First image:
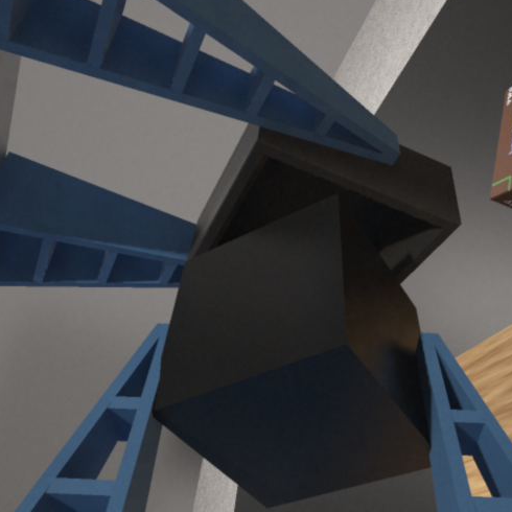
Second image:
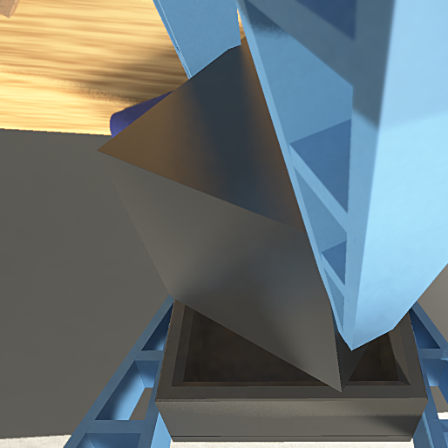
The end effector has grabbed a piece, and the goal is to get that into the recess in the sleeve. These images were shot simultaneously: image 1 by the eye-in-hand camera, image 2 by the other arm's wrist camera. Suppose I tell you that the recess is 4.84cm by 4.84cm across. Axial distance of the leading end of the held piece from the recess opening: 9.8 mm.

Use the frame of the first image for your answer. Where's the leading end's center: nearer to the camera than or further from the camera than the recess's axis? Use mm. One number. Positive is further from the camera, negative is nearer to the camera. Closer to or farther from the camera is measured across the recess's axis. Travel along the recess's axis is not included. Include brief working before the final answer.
The first image: leading end at (303, 285), recess at (311, 251)
The second image: leading end at (302, 263), recess at (289, 286)
Let g be the gap along the axis, d the offset away from the first image's camera, and s the offset to the right in the first image
s ≈ -1.6 mm
In the first image it looks 9.4 mm out along the axis: 0.75 g + 0.66 d = 9.4
In the second image it looks 3.4 mm across the axis (right is positive): 0.92 d - 0.4 s = 3.4
Solving: g = 9.9 mm, d = 3.0 mm
=> +3.0

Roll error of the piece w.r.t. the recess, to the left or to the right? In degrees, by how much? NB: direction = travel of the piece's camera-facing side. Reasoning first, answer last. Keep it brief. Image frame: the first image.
Across its leading end, its midline runs from (233, 312) to (380, 254)
Matched to the recess, that would run from (268, 334) to (344, 227)
So it's rolled about 33° to the right
=> 33° right

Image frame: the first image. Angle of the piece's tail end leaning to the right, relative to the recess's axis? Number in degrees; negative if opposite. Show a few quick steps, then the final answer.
Leading end at (303, 285)
30 mm back along its center line: (301, 377)
If it were straight, that would be at (295, 385)
The difference has a component of 6.0 px to the right
At about 4.25 px/mm, that's 6.0 / 4.25 = 1.4 mm
Its tail end leans asin(1.4 / 30) = 3° that way, so its leading end points to the left
=> +3

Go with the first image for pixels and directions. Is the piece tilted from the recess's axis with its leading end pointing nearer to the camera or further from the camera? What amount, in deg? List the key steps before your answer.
If it were straight, the piece would be seen about 52° from end-on
It's seen about 46° from end-on
Its tail end leans 52 - 46 = 6° nearer to the camera, so its leading end points further from the camera
=> 6° further

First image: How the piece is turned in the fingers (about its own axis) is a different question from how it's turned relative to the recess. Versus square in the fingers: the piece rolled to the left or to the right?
Left
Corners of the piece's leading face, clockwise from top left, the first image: (185, 261), (338, 192), (416, 307), (276, 357)
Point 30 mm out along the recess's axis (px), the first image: (305, 343)
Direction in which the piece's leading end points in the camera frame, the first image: [0.04, -0.60, 0.80]
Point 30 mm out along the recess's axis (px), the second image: (287, 204)
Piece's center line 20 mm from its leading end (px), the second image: (292, 206)
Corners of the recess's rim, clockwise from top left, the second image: (206, 219), (370, 217), (400, 376), (181, 377)
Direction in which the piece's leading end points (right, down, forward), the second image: [0.14, 0.73, 0.67]
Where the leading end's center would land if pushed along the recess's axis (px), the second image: (302, 287)
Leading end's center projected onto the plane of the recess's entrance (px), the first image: (305, 258)

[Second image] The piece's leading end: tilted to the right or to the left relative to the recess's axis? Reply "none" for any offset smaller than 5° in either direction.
Right

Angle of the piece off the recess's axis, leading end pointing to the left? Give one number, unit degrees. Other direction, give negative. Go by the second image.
-7
